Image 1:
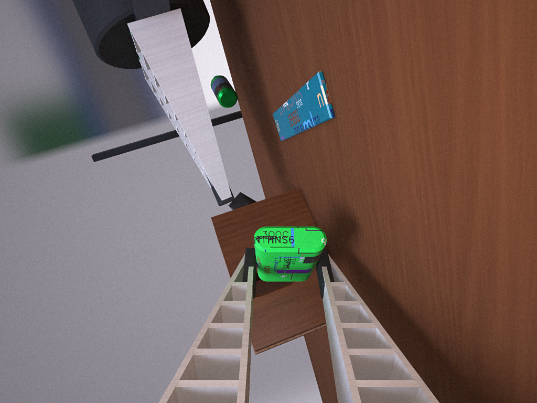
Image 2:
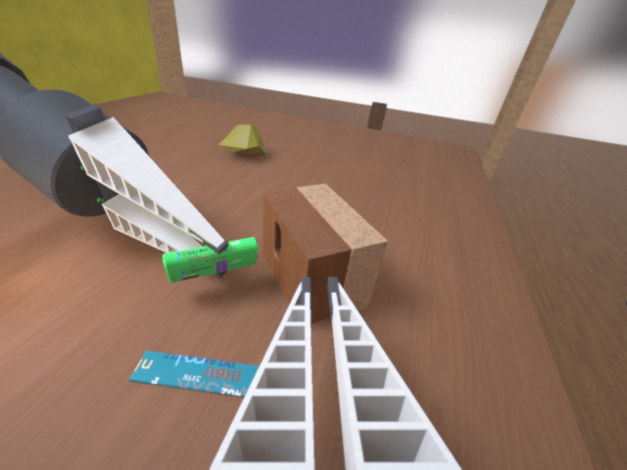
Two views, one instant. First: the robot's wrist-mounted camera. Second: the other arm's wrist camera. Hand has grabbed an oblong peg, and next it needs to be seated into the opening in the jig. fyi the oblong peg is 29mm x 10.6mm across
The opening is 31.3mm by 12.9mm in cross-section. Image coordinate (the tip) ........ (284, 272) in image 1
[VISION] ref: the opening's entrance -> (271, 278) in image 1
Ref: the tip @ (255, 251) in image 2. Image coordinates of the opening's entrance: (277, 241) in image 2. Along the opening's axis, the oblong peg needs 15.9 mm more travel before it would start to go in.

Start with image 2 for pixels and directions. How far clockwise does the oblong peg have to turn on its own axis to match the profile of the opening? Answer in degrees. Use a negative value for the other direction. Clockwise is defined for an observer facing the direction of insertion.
-20
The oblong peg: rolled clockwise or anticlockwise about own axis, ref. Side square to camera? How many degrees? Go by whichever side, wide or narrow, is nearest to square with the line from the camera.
30° anticlockwise
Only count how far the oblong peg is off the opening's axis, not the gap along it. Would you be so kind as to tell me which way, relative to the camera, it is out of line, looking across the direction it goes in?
Away from the camera
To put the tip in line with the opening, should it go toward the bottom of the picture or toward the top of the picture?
Up
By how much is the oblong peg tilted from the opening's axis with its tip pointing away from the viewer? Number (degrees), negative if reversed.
0
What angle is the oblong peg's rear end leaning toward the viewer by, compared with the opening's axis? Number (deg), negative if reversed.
0
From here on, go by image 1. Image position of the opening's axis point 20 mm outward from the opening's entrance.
(271, 270)
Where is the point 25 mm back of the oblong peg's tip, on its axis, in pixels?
(286, 260)
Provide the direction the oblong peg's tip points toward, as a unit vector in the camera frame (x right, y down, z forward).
[0.00, 0.41, 0.91]
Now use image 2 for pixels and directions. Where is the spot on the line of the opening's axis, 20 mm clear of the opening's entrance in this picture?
(250, 246)
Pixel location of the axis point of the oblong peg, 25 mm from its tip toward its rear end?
(220, 258)
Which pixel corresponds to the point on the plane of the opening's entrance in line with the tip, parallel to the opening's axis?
(276, 246)
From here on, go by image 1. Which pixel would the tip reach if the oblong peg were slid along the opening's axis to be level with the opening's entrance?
(283, 278)
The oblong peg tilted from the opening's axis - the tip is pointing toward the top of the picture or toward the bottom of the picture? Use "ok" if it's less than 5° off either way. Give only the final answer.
ok
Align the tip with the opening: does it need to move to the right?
No
